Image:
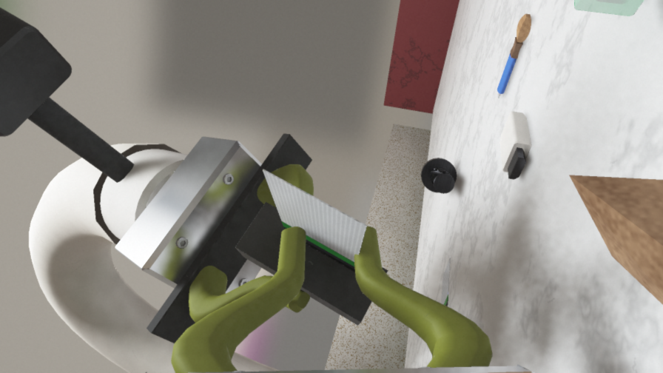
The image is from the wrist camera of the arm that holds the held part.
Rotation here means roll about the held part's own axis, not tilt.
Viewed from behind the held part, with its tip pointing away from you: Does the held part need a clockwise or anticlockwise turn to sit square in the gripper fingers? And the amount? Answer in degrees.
31 degrees anticlockwise
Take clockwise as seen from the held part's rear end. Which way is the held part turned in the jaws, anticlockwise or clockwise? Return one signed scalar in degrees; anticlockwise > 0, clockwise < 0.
-31
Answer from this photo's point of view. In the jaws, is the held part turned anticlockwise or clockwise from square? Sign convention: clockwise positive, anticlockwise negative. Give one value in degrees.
+31
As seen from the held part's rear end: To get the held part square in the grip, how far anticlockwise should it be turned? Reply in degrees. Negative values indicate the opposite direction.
+31
